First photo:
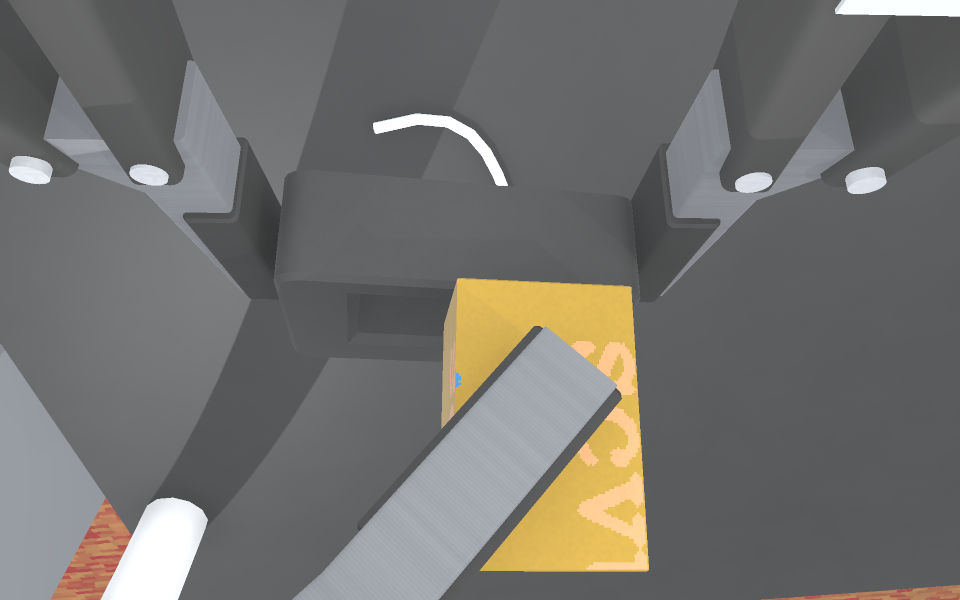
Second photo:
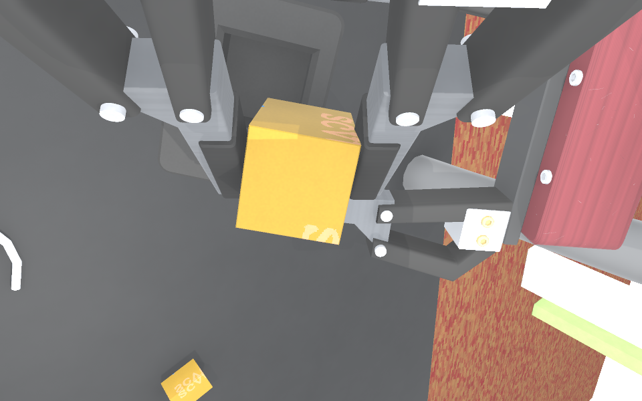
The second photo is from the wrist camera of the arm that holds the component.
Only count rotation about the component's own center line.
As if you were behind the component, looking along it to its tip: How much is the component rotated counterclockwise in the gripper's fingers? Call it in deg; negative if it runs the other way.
-9

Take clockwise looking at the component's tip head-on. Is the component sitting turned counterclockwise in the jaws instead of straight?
yes

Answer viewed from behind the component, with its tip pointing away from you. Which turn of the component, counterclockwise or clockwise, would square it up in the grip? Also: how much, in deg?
9° counterclockwise
